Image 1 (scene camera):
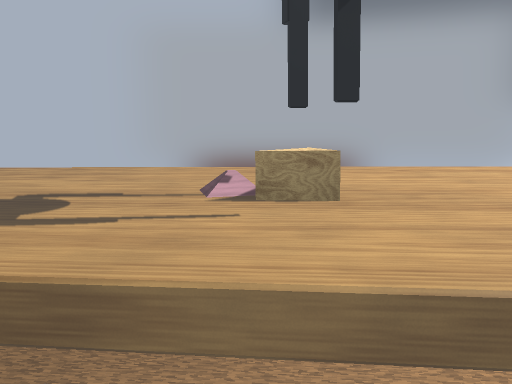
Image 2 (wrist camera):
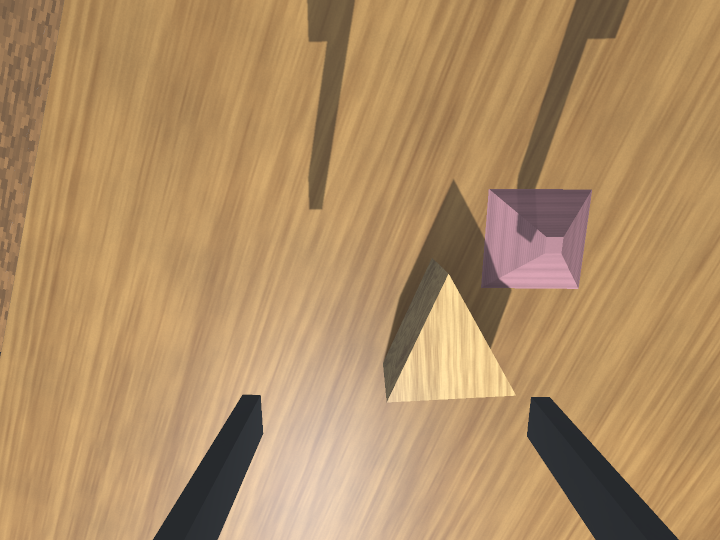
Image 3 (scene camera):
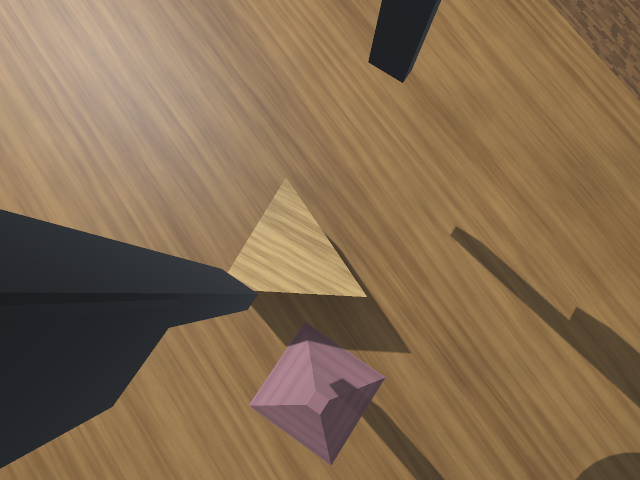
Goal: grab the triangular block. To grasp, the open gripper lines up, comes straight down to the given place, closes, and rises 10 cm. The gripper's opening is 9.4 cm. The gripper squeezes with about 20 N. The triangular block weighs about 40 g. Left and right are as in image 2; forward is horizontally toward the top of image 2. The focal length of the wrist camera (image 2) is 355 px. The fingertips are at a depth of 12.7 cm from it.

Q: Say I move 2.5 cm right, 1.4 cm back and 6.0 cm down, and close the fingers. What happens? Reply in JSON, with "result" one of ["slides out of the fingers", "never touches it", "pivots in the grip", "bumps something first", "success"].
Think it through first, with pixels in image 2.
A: Open fingertips: (344, 369) and (523, 370)
Their height above the table: 1.3 cm
Way in: clear.
The fingers overlap it by 2.6 cm from their tips.
Width at the pads: 5.8 cm
Once gripped, the pads press on it head-on.
Weight: about 40 g
Center of mass: (441, 341), 1.8 cm horizontally from the middle of where it's gripped
The pads can hold that.
Answer: {"result": "success"}

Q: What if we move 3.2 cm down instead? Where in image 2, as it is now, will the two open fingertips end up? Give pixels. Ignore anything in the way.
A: (283, 368) and (494, 370)

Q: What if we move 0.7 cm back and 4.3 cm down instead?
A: (289, 370) and (486, 371)

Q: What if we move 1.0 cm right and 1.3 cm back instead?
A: (292, 443) and (552, 446)
